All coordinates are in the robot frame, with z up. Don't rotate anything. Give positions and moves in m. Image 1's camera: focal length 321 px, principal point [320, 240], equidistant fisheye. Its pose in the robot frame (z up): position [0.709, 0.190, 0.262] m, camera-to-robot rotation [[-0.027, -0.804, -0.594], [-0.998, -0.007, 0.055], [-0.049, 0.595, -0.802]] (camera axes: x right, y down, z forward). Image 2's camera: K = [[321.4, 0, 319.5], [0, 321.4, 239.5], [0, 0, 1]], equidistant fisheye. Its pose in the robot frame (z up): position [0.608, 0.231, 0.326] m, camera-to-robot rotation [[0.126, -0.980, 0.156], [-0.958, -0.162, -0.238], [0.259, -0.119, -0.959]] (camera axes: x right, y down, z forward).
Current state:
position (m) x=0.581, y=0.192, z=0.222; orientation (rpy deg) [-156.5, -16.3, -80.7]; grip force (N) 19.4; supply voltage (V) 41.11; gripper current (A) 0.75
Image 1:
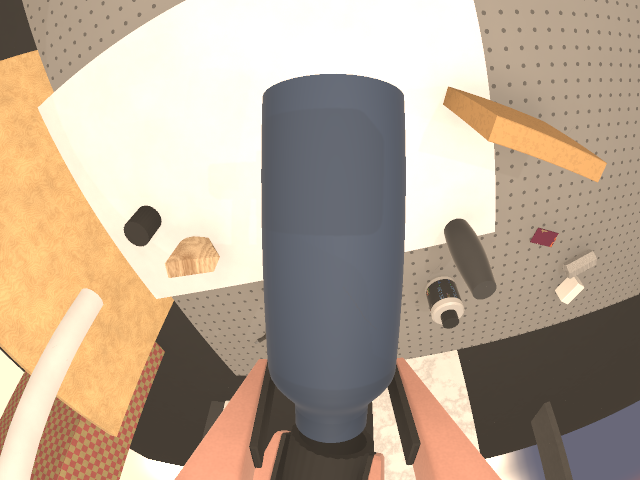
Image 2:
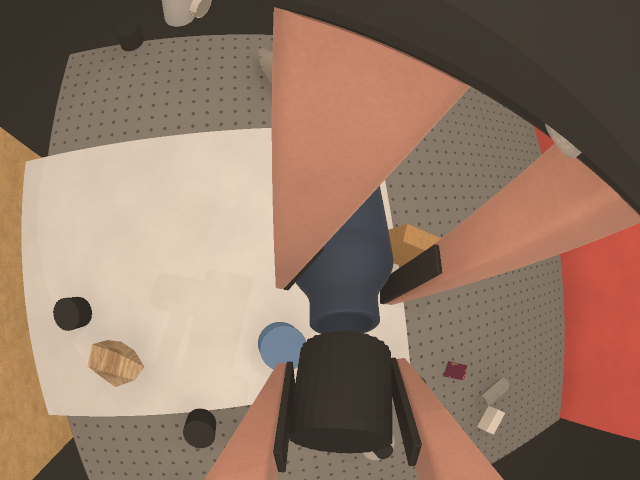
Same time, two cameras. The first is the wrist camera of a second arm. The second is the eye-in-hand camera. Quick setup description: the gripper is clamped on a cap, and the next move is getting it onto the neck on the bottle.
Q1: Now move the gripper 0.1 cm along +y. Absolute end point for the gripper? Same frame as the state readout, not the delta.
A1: x=0.581, y=0.193, z=0.222
